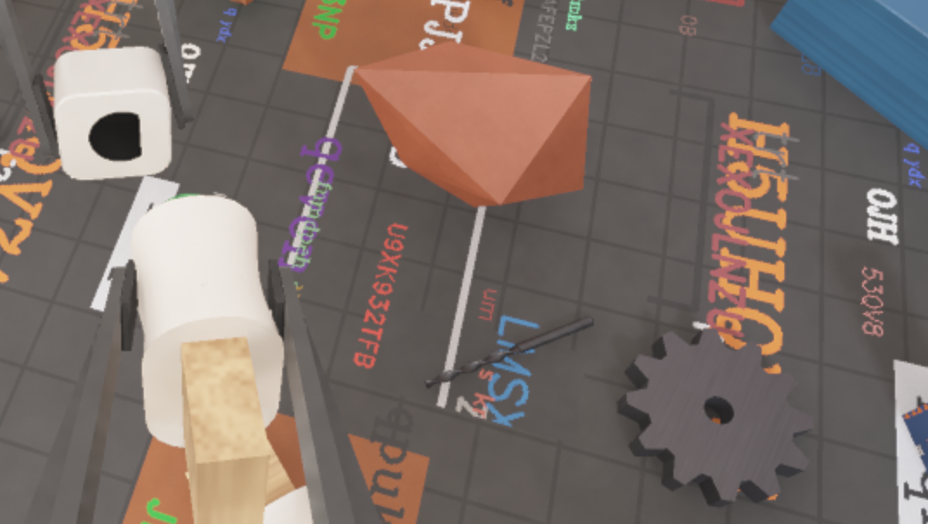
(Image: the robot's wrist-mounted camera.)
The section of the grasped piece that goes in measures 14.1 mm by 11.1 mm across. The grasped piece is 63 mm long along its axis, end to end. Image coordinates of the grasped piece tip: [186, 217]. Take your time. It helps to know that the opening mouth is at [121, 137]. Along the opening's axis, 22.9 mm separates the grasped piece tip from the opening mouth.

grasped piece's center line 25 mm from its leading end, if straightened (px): [201, 312]
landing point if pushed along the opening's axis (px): [175, 144]

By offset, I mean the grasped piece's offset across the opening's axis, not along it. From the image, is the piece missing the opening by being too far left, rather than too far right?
No

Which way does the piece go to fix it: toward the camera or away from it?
Toward the camera, 4.1 mm.
